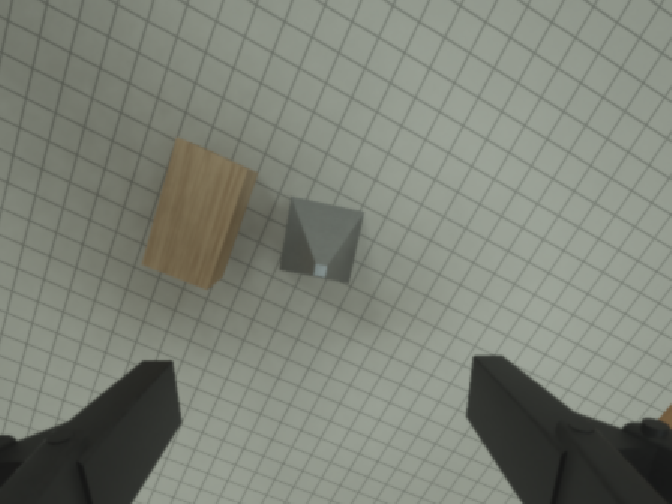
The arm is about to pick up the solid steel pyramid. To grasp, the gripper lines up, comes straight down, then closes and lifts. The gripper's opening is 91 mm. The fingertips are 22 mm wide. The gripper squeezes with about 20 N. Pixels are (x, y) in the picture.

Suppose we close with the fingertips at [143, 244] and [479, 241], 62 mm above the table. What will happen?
It's held firmly, and lifts cleanly.
